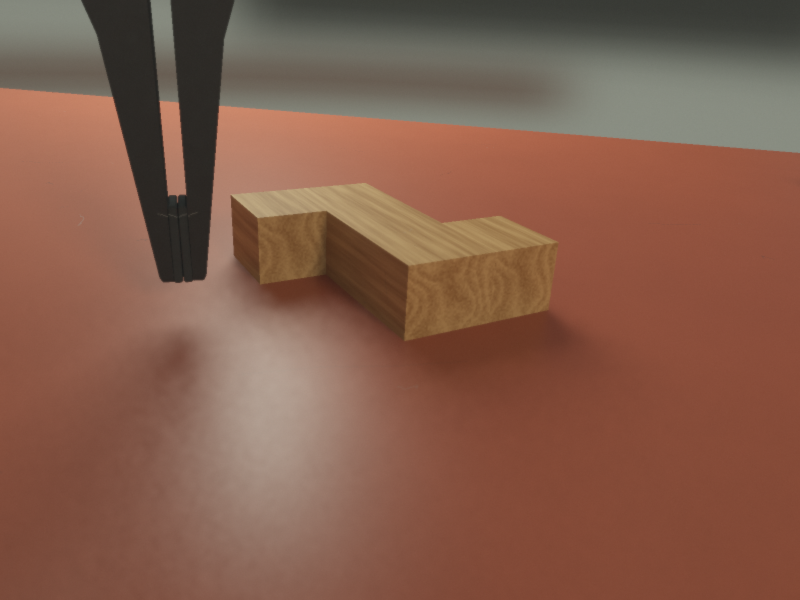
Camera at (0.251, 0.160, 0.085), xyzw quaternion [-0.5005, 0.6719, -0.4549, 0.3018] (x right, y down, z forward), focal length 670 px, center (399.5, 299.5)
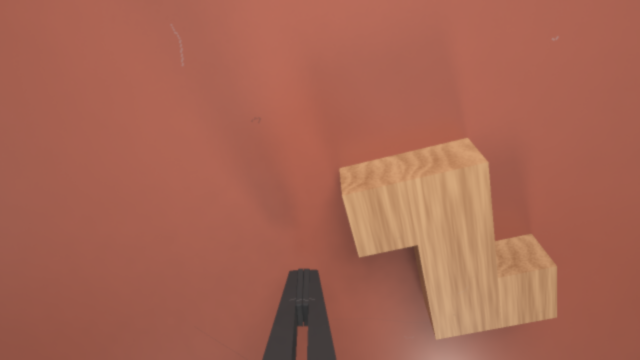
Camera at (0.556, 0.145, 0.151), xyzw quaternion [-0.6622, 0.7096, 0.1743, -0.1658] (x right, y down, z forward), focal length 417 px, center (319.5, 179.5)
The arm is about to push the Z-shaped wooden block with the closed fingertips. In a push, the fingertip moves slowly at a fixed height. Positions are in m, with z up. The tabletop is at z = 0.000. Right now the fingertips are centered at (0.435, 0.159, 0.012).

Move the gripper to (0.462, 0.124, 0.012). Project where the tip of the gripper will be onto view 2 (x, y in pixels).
(386, 222)

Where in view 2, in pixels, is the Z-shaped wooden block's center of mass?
(450, 244)

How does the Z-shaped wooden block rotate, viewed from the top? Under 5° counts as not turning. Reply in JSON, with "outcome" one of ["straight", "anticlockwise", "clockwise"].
{"outcome": "clockwise"}

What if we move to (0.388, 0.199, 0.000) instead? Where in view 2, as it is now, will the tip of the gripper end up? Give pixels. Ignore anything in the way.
(234, 338)

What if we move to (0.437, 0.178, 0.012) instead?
(260, 278)
